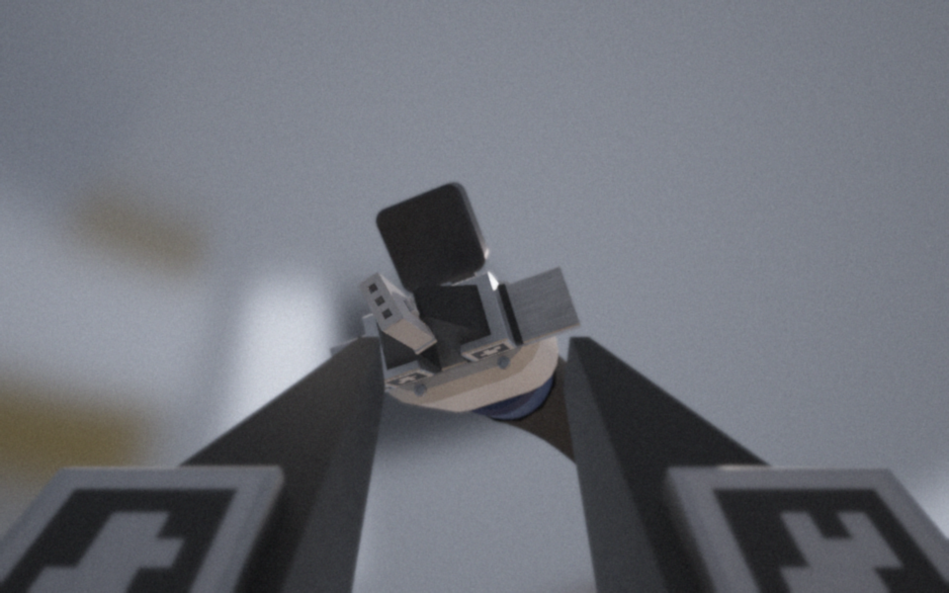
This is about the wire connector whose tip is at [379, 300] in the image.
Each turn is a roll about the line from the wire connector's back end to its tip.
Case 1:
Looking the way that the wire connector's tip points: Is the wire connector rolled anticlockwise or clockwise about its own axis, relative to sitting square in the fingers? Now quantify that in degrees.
Clockwise, 15.3°
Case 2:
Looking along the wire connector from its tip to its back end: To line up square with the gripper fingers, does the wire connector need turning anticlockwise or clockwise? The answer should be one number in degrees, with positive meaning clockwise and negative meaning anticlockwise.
15.3
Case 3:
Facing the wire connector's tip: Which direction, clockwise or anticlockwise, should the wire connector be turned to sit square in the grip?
Clockwise
